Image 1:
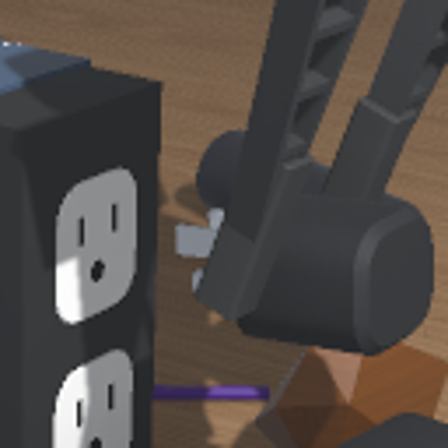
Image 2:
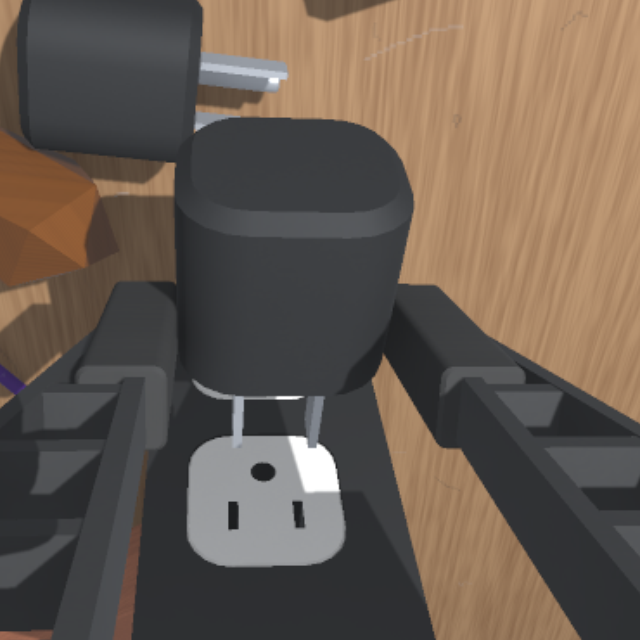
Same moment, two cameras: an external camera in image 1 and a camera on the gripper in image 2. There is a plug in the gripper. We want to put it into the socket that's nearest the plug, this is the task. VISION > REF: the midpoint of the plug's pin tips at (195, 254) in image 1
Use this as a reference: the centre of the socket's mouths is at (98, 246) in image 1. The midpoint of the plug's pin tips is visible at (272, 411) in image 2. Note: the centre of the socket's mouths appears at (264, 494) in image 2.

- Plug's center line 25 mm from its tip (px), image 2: (281, 306)
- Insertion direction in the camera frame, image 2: [-0.06, 0.82, 0.57]

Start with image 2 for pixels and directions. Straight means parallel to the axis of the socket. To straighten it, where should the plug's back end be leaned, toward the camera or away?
It should be leaned away from the camera.

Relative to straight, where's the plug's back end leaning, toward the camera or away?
It's leaning toward the camera.
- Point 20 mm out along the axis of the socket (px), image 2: (270, 421)
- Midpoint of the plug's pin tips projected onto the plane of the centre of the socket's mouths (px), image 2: (264, 510)
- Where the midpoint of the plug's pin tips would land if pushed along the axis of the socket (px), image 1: (98, 229)

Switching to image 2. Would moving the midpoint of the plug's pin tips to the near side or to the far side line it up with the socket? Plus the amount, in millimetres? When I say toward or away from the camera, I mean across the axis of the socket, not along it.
Far side, 4 mm
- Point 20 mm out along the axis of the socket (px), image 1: (170, 265)
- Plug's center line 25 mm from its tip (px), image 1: (292, 267)
